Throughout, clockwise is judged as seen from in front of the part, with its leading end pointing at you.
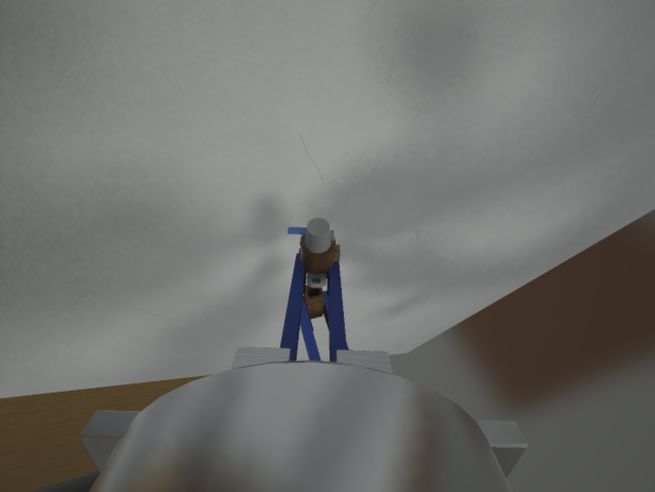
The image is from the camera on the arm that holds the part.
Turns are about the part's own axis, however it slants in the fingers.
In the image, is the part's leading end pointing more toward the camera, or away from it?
Away
